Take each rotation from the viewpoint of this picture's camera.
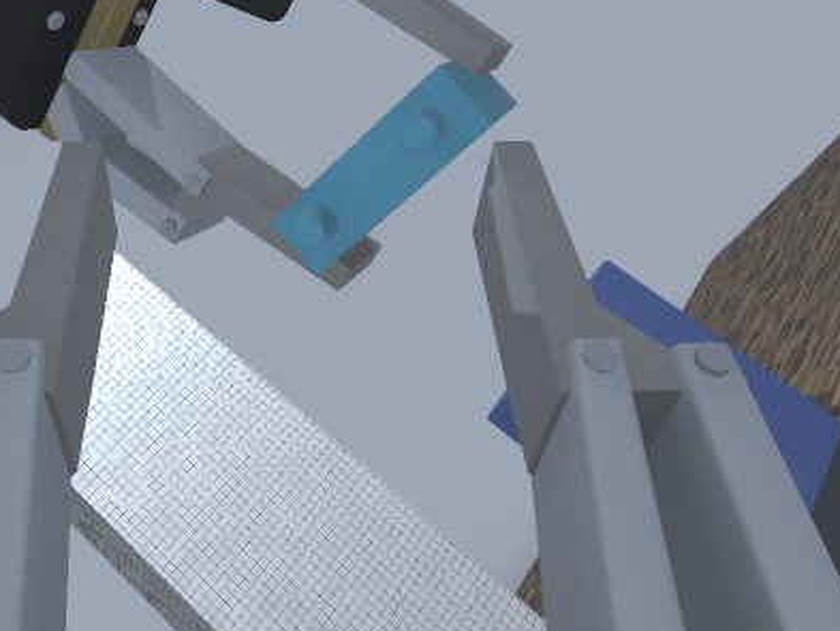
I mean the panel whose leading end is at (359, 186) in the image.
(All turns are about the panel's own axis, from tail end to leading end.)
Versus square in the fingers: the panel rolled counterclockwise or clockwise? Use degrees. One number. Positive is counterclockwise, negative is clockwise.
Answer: -15
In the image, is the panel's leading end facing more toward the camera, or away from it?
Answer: Toward
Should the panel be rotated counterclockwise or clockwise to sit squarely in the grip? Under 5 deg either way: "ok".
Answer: Counterclockwise
